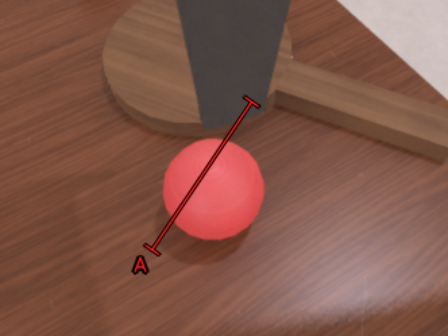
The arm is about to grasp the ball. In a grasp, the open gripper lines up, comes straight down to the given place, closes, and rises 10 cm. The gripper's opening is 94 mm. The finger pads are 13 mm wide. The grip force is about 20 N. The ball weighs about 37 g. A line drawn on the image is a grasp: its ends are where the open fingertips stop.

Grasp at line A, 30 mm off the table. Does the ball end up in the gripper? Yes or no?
Yes
